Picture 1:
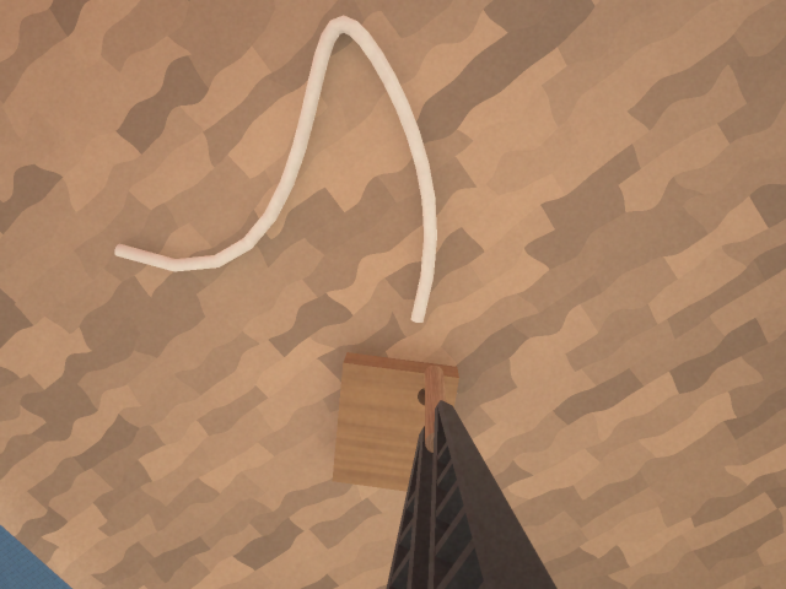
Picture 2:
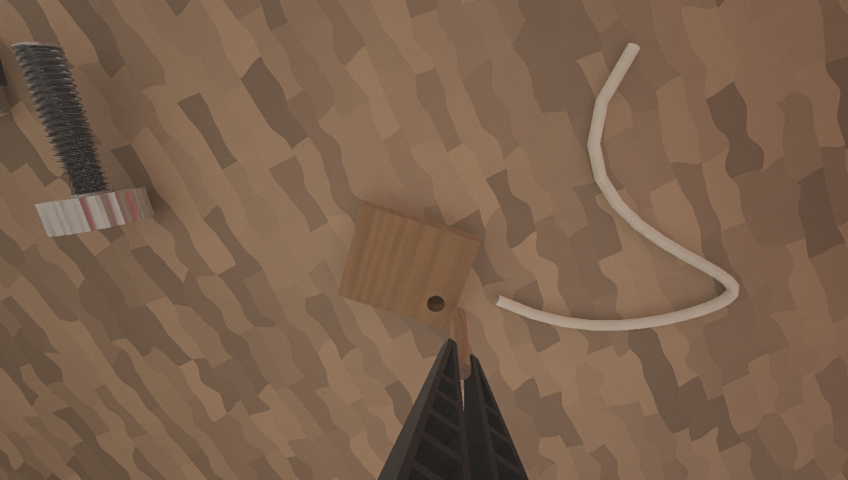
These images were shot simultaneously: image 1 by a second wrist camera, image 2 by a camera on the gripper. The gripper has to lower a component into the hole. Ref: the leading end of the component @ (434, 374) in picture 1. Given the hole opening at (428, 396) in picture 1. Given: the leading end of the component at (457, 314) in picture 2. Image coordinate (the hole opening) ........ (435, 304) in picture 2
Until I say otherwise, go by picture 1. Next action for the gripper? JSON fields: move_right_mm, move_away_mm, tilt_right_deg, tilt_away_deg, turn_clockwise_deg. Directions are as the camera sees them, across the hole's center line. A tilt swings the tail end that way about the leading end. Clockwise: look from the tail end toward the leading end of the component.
{"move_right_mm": -2.6, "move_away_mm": 11.0, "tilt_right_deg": 0, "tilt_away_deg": 0, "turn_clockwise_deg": 0}
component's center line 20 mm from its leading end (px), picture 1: (435, 399)
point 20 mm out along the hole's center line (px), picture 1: (428, 423)
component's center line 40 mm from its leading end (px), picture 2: (460, 361)
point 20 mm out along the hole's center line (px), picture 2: (434, 323)
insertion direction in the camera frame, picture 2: [0.06, -0.28, 0.96]
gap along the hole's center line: 2.1 mm
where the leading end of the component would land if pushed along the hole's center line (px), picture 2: (457, 312)
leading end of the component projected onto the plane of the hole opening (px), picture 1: (433, 371)
